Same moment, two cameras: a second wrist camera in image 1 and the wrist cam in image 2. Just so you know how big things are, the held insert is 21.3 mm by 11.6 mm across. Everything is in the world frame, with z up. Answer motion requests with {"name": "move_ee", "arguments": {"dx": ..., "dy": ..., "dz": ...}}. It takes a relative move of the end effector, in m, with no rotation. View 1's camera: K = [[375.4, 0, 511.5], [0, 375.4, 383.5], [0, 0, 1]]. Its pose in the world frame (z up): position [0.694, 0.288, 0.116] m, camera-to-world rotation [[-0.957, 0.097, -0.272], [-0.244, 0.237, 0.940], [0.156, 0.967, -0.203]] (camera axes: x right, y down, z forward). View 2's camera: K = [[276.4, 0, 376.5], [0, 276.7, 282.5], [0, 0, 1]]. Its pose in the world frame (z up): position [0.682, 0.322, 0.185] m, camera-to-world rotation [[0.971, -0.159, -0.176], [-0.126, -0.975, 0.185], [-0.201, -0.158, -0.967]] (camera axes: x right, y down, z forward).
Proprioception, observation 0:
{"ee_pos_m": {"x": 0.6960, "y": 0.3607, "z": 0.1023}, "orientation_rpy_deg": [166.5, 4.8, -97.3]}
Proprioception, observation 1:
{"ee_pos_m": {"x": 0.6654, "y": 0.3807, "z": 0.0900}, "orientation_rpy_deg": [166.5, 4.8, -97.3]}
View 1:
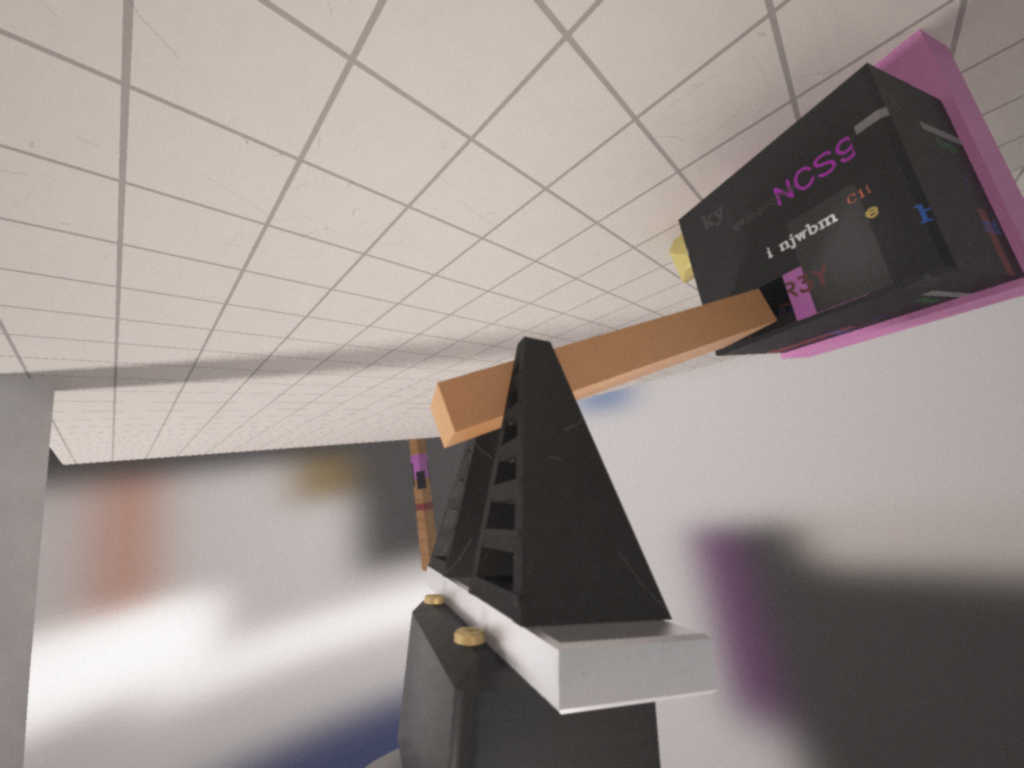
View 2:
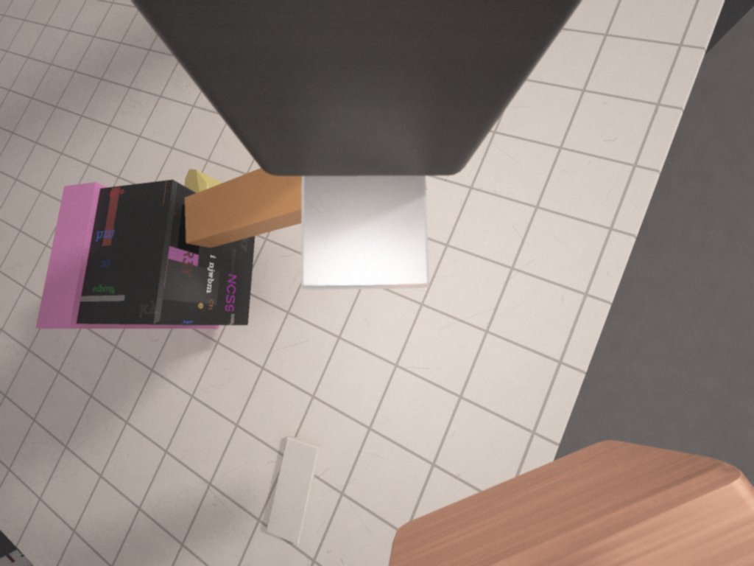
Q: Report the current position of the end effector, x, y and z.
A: {"x": 0.6654, "y": 0.3807, "z": 0.0900}
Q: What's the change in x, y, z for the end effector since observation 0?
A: {"x": -0.0306, "y": 0.0200, "z": -0.0123}
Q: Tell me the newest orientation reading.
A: [166.5, 4.8, -97.3]
